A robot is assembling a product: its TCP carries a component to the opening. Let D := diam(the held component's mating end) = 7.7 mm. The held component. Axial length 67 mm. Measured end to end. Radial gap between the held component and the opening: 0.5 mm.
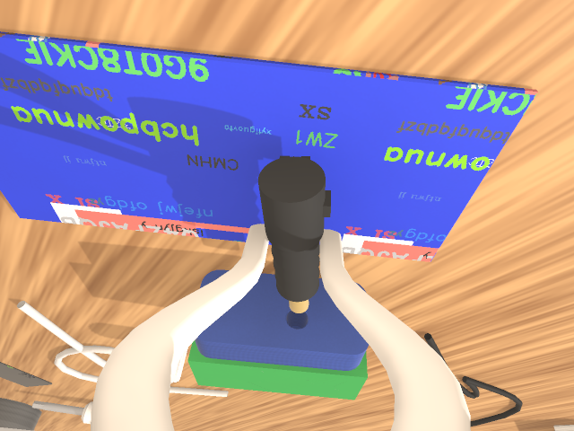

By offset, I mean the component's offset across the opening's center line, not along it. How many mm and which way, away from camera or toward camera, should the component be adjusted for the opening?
1.5 mm toward the camera.

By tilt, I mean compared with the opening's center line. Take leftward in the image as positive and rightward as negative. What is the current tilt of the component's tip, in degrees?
-5°
